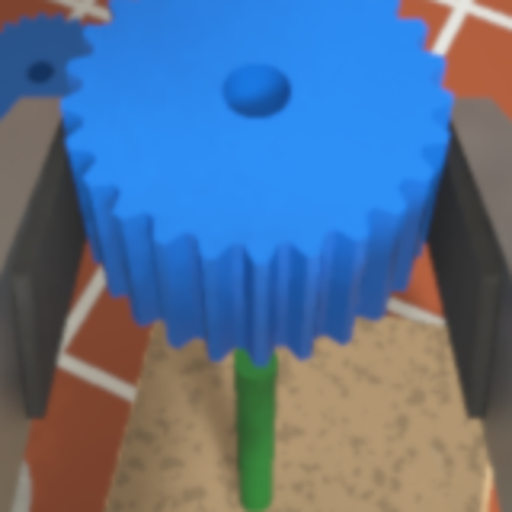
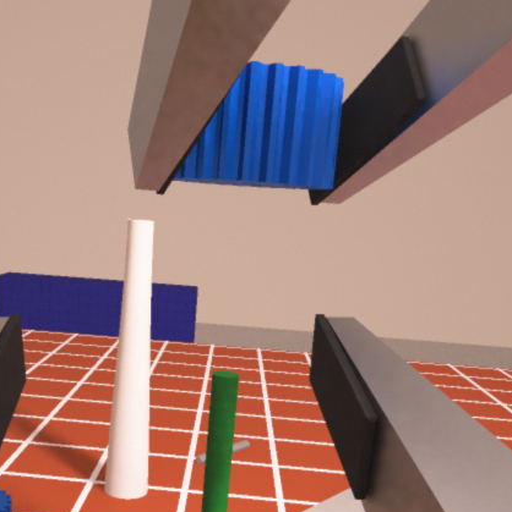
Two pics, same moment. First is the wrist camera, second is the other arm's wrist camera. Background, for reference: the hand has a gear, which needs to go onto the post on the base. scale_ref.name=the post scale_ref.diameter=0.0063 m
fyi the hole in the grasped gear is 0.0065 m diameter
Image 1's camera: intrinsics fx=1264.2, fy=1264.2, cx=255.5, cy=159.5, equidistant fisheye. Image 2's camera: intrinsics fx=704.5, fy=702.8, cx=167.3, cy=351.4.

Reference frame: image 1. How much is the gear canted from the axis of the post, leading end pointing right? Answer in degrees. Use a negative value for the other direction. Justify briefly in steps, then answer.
Leading end at (256, 209)
20 mm back along its center line: (256, 101)
If it were straight, that would be at (256, 101)
The difference has a component of 0.0 px right
At about 10.52 px/mm, that's 0.0 / 10.52 = 0.0 mm
Its back end leans asin(0.0 / 20) = 0° that way
=> 0
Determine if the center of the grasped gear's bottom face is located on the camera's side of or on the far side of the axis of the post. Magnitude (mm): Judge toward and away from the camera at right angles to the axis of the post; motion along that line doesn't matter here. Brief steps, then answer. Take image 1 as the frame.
Image 1: leading end at (256, 209), post at (255, 359)
Image 2: leading end at (246, 184), post at (225, 374)
Let g be the gap along the axis, d the offset away from image 1's camera, and s the offset to the right in image 1
s ≈ 0.1 mm
In image 1 it looks 16.1 mm out along the axis: 0.41 g + 0.91 d = 16.1
In image 2 it looks 41.7 mm out along the axis: 0.97 g + 0.21 d + 0.1 s = 41.7
Solving: g = 43.4 mm, d = -1.9 mm
=> camera's side, 1.9 mm
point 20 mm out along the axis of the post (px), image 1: (255, 293)
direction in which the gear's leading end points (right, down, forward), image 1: [0.00, 0.55, 0.84]
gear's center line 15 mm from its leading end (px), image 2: (252, 112)
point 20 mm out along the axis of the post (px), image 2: (232, 288)
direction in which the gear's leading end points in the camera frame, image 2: [-0.06, 0.98, 0.21]
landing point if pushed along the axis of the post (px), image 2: (229, 376)
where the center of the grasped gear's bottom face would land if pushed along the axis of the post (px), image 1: (256, 371)
